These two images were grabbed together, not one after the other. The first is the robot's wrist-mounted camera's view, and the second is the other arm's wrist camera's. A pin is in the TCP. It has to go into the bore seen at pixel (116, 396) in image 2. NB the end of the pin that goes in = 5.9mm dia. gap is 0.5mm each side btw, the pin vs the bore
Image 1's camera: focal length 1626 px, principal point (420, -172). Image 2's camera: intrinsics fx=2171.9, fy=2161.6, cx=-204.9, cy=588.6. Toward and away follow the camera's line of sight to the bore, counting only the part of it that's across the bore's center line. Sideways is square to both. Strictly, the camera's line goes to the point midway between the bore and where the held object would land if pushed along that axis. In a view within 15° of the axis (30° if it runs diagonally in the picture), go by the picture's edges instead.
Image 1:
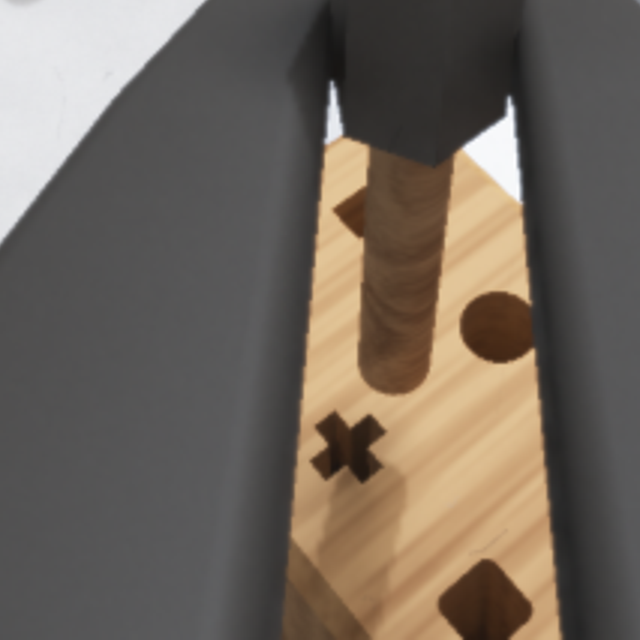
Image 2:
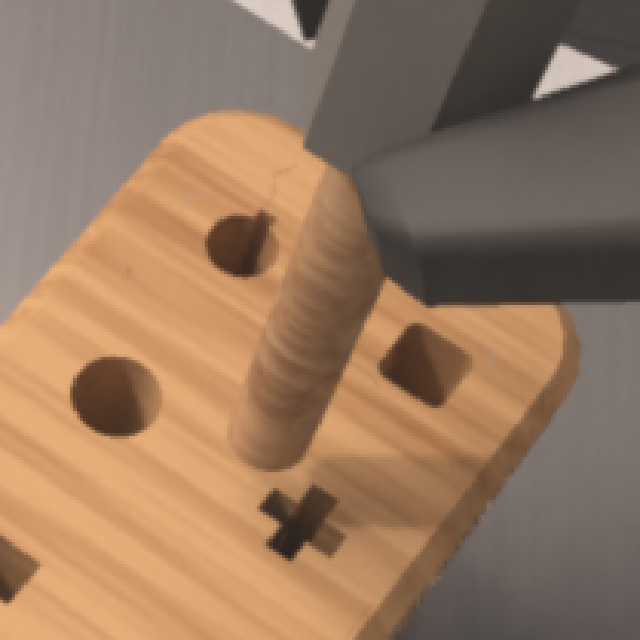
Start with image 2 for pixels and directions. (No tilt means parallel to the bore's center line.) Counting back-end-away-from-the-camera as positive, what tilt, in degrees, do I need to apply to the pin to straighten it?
-3 degrees
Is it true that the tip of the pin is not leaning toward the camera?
No
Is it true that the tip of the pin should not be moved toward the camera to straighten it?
Yes
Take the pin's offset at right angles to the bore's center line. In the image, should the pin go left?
Yes
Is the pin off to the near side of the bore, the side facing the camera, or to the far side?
near
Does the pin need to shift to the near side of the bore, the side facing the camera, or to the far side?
far
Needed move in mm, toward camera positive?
-3.5 mm
